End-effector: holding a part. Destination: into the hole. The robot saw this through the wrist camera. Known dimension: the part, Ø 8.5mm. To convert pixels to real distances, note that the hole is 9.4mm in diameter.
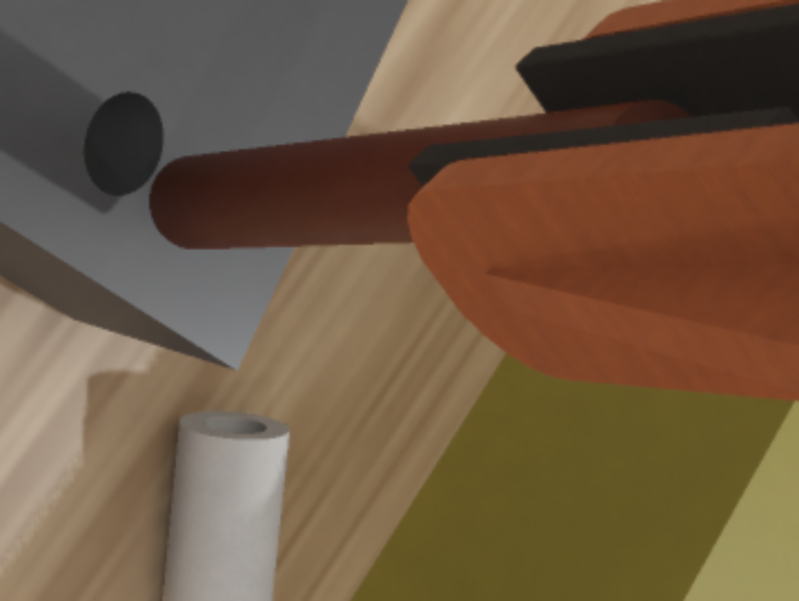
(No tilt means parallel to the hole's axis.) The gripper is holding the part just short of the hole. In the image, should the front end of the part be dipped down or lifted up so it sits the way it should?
up

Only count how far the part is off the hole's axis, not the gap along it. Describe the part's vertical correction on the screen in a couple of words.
Move it up

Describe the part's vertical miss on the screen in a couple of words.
Too far down

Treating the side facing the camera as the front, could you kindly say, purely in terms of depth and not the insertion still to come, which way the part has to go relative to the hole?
Toward the front

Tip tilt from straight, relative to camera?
23° away from the camera.
